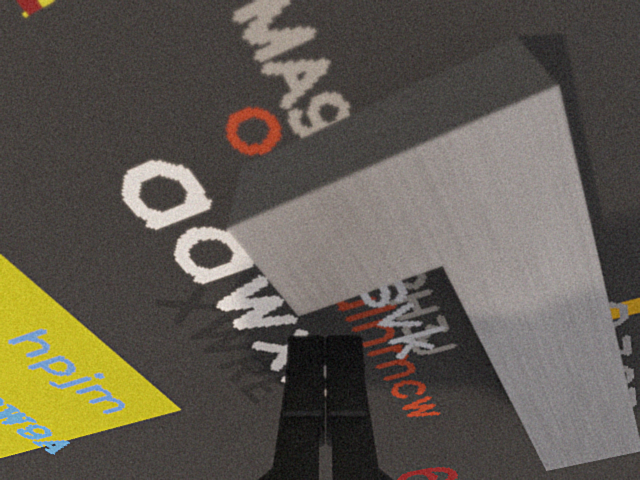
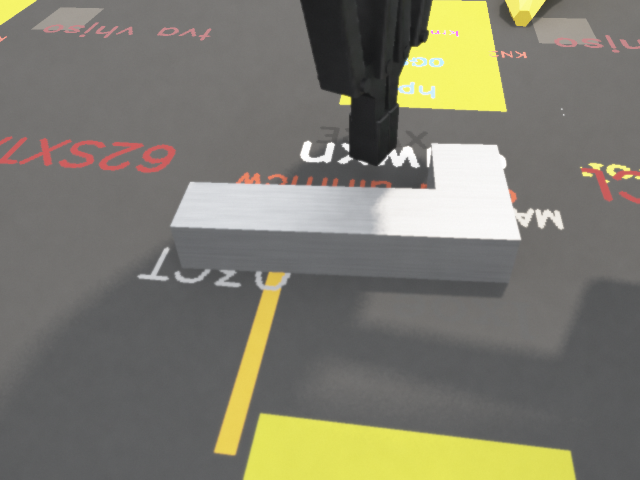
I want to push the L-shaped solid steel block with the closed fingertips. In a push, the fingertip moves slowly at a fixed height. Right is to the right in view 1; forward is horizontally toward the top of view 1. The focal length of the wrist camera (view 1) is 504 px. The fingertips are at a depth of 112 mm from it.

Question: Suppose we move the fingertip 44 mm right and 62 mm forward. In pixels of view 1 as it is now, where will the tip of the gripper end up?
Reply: (636, 87)

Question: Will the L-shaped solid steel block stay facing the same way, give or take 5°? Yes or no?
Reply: No

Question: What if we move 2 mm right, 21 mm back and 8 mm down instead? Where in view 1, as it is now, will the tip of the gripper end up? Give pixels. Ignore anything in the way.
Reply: (332, 377)
